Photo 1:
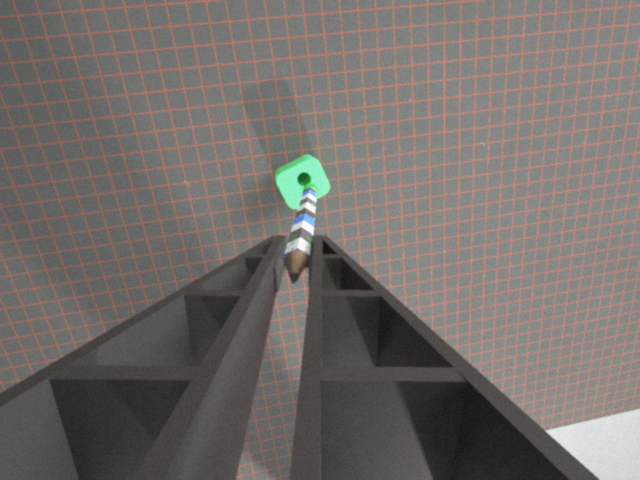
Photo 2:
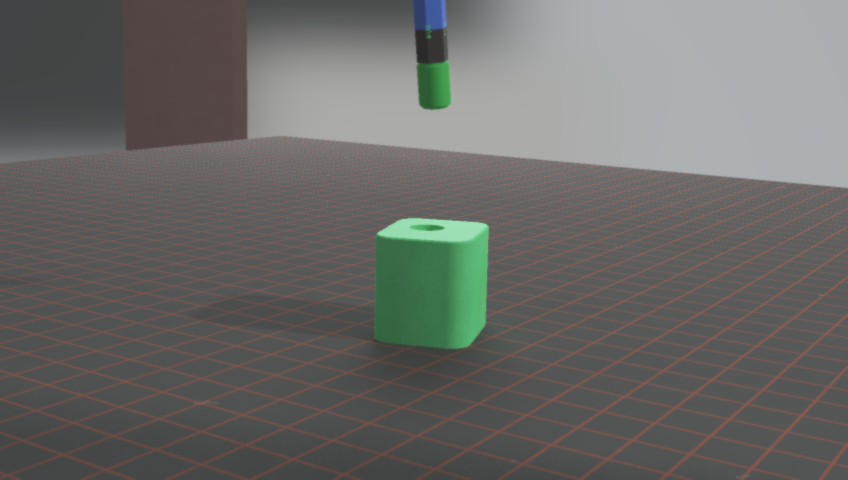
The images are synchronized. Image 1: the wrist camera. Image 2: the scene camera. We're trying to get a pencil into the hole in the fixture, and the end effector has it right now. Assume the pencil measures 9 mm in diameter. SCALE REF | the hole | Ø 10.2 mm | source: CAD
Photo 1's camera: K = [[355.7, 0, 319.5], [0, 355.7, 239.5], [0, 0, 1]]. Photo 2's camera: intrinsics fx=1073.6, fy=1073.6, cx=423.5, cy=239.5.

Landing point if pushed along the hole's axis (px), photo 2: (432, 228)
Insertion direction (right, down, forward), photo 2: [-0.02, 0.98, 0.19]
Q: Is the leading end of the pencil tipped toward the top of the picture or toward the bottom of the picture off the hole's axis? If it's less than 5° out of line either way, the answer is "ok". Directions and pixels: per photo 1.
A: ok
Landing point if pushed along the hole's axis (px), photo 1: (304, 182)
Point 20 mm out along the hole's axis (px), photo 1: (307, 183)
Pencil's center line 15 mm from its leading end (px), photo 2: (432, 52)
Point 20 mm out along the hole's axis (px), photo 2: (428, 157)
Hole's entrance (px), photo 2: (427, 227)
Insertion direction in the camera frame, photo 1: [-0.15, -0.29, 0.94]
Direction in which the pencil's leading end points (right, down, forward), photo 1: [0.01, -0.32, 0.95]
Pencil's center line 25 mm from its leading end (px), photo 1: (308, 199)
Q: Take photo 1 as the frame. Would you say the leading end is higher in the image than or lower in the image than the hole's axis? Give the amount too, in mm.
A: 2.0 mm lower
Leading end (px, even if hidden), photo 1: (310, 190)
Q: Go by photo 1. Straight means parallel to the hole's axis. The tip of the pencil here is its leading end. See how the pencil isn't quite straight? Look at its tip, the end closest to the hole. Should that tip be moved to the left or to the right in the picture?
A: Left
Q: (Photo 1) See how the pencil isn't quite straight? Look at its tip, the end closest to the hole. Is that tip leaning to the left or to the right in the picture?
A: Right
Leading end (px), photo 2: (435, 107)
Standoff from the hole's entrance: 34.3 mm
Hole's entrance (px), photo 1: (304, 179)
